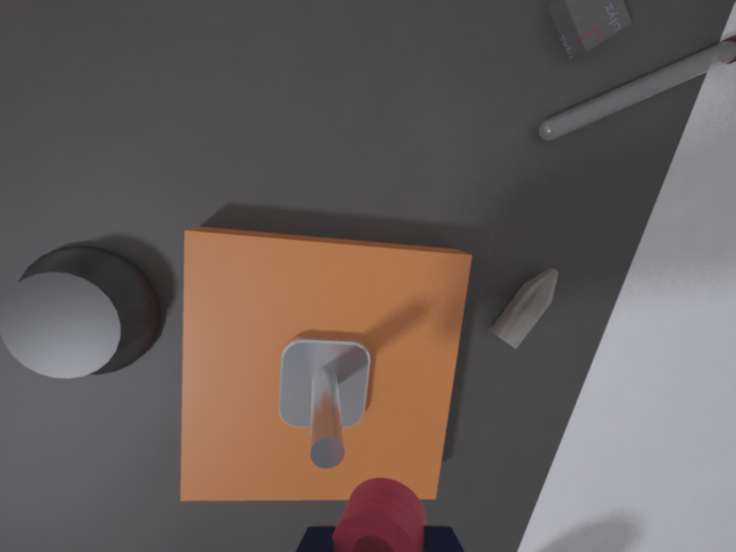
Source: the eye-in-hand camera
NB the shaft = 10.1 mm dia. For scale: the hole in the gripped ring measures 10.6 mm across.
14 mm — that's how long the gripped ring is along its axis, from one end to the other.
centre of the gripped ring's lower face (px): (386, 514)
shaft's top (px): (327, 453)
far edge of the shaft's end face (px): (329, 468)
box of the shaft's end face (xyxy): [310, 437, 344, 468]
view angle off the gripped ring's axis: 39°
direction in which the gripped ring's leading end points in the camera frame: [0.24, -0.13, 0.96]
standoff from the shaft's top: 12.8 mm
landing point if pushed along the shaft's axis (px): (379, 481)
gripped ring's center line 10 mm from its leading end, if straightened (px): (393, 545)
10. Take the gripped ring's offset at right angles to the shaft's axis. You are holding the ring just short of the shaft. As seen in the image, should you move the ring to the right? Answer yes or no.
No
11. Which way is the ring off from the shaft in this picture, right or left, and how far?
Right, 14.1 mm
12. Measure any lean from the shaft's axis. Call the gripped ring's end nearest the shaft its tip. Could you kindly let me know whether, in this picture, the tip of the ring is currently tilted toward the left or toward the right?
The tip is tilted toward the right.
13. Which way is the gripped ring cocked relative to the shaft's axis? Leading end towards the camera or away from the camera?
away
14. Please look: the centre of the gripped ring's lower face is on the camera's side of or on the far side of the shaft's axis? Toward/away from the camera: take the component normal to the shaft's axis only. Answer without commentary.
far side
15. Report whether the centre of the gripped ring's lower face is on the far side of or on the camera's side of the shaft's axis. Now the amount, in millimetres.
far side, 12.5 mm
